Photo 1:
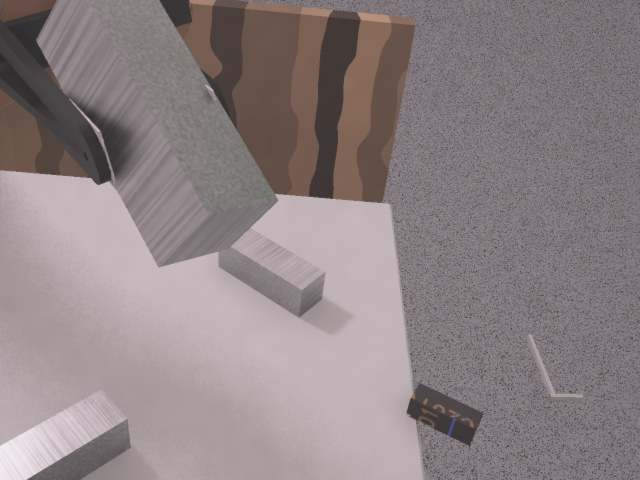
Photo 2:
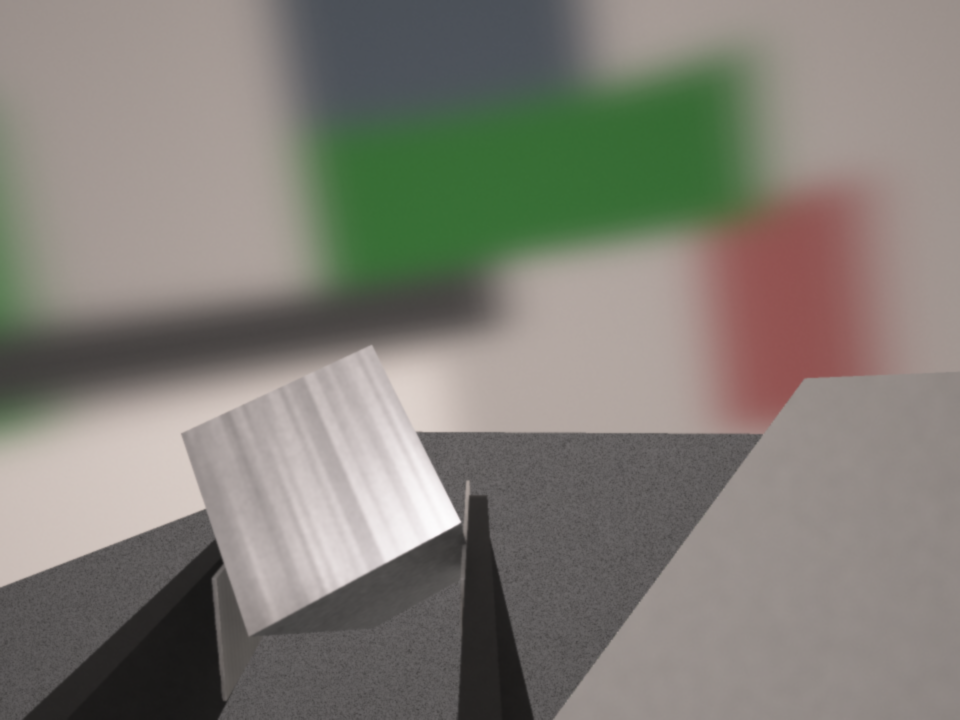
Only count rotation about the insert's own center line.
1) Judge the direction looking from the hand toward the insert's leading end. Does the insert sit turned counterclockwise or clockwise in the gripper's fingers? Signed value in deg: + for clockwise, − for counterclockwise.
-28

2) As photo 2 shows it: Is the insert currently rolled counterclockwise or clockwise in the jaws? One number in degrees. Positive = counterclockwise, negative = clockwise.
28

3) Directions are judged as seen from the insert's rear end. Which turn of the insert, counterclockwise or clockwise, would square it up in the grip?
Clockwise

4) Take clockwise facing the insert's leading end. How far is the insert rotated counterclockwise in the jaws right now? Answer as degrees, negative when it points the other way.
-28
